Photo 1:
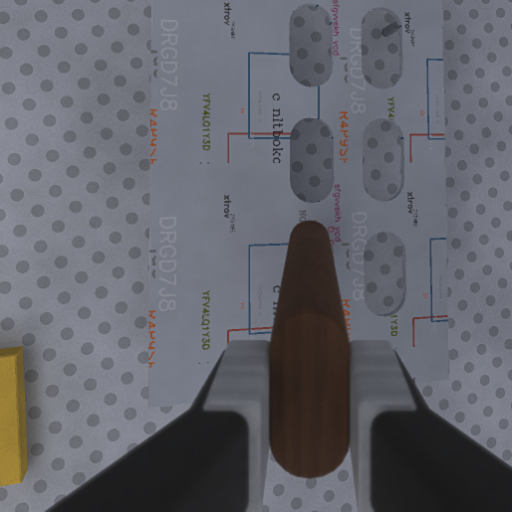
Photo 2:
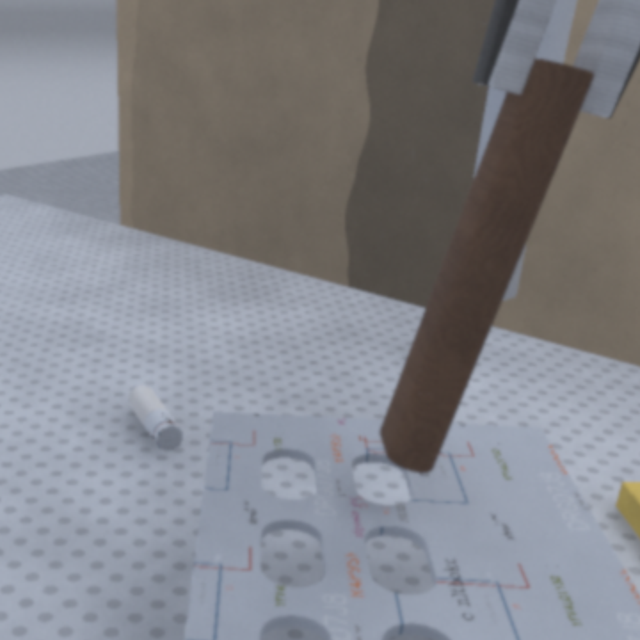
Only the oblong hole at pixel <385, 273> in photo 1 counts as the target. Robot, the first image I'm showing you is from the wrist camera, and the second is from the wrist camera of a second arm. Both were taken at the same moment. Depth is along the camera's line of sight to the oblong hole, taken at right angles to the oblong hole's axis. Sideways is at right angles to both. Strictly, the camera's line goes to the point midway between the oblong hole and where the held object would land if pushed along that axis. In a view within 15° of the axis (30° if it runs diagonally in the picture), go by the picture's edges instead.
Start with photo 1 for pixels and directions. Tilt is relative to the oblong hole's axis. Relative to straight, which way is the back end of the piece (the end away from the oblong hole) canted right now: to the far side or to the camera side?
Camera side

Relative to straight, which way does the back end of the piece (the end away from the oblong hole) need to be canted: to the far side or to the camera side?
Far side

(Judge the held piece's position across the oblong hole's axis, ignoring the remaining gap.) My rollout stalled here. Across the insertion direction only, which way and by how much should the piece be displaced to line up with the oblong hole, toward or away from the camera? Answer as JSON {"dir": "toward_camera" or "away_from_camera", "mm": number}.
{"dir": "away_from_camera", "mm": 35.6}

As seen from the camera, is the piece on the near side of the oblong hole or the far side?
near

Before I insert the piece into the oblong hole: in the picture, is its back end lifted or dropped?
Dropped

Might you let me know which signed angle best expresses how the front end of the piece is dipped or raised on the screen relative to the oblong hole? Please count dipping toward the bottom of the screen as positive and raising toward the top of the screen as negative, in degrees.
-9°

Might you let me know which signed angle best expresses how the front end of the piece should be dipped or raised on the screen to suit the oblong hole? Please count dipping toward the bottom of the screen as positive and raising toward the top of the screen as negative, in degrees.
+9°
